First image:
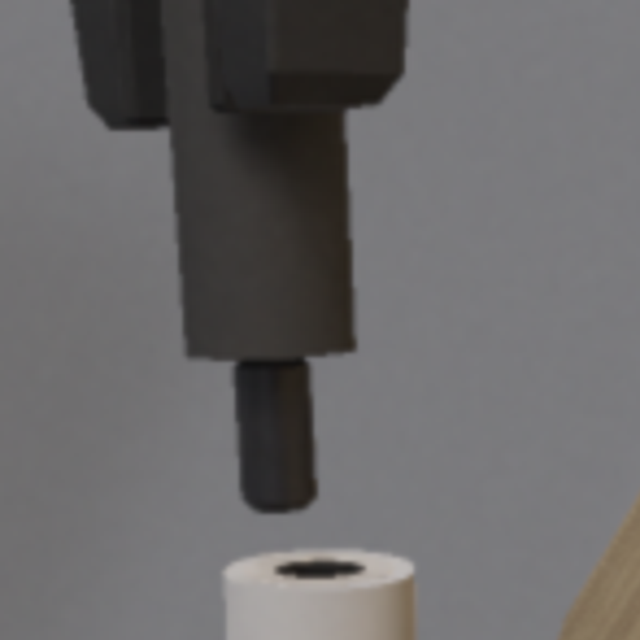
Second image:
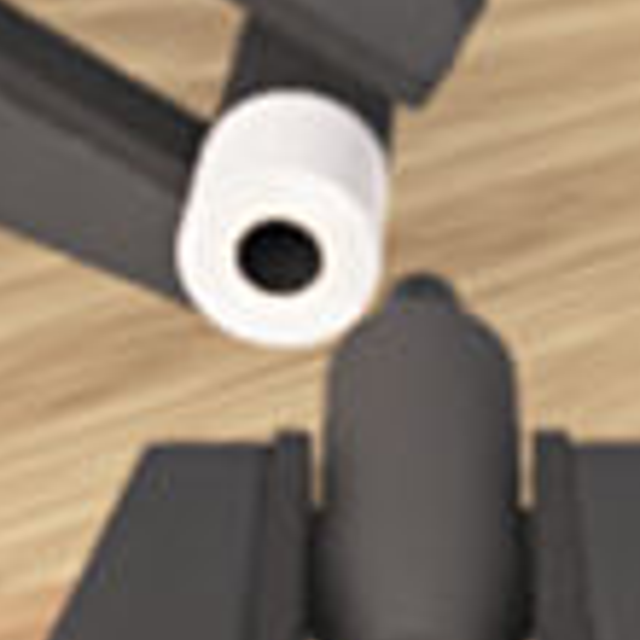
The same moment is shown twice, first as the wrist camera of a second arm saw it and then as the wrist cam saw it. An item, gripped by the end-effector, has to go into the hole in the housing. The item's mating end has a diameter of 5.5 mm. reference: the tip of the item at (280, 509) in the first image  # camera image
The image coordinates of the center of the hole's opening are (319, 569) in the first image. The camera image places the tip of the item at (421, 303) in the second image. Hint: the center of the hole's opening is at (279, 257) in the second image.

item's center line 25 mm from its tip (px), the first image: (259, 144)
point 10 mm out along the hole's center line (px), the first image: (315, 421)
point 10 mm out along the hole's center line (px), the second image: (265, 330)
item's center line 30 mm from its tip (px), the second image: (422, 555)
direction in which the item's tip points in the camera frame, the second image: [-0.08, -0.50, 0.86]
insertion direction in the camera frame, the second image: [-0.04, -0.50, 0.86]
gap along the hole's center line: 2.5 mm
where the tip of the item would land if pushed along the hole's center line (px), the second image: (423, 285)
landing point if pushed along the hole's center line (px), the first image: (281, 543)

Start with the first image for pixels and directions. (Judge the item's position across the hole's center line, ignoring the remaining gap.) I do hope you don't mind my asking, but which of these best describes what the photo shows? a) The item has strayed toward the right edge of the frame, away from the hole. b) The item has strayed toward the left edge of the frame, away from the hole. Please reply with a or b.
b

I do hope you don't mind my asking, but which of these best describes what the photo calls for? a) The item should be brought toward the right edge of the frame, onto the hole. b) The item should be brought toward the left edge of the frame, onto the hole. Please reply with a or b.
a

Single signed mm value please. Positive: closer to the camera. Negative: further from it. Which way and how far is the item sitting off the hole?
-9.2

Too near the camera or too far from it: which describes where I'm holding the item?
Too far from it.

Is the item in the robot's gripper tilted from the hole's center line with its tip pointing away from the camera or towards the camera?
towards

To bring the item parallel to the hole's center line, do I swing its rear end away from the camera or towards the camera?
towards

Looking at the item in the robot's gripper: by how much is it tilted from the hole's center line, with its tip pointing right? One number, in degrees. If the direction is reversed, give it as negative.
1

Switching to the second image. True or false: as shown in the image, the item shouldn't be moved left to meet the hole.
False

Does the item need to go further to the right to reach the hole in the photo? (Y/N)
N

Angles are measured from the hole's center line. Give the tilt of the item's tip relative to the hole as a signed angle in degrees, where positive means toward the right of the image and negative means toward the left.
-2°

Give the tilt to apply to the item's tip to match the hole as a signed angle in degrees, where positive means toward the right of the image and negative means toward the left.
+2°
